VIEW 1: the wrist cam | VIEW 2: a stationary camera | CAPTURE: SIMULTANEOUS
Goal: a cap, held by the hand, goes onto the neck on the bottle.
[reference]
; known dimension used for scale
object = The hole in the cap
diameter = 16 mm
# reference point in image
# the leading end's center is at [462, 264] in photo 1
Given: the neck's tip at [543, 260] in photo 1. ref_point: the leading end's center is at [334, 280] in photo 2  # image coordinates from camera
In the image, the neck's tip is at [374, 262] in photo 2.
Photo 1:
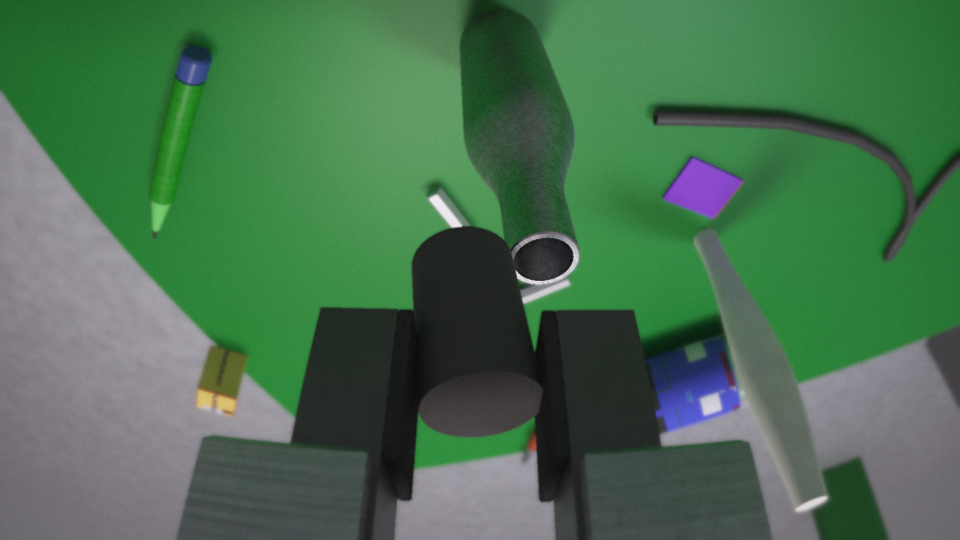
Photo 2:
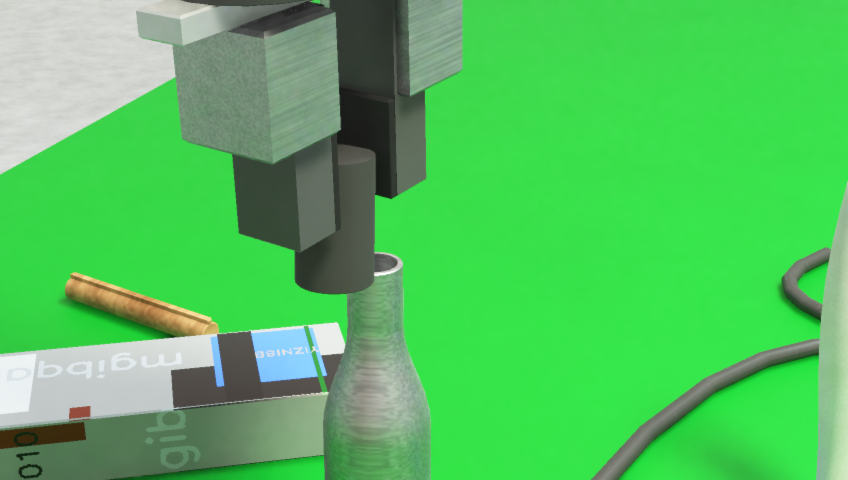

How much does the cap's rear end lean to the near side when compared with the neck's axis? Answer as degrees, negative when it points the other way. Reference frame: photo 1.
0.8

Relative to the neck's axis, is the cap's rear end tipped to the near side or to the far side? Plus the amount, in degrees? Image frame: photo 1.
near side, 0.8 deg

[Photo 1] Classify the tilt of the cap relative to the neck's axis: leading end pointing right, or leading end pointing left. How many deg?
left, 4.3 deg

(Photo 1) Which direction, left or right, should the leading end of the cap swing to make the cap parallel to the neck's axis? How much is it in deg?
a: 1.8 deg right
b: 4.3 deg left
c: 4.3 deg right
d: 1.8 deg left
c

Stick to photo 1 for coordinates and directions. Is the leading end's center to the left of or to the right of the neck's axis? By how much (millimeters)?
left, 15.5 mm

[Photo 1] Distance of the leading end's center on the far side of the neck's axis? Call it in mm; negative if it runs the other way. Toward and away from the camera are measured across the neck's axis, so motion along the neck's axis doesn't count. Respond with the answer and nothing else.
-2.2

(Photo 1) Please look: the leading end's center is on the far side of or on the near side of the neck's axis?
near side
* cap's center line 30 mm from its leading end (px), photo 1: [481, 400]
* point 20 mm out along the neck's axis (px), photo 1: [558, 344]
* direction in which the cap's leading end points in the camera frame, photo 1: [-0.11, -0.68, 0.72]
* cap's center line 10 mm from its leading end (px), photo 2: [334, 241]
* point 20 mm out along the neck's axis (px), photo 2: [373, 187]
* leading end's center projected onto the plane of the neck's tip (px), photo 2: [334, 283]
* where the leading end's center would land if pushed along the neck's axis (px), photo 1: [462, 261]

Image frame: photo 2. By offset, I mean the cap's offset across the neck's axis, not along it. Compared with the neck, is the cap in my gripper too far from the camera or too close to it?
It's too close to the camera.

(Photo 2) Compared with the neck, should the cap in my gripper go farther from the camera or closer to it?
It should go farther from the camera.

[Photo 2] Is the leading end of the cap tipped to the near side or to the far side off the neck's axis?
near side
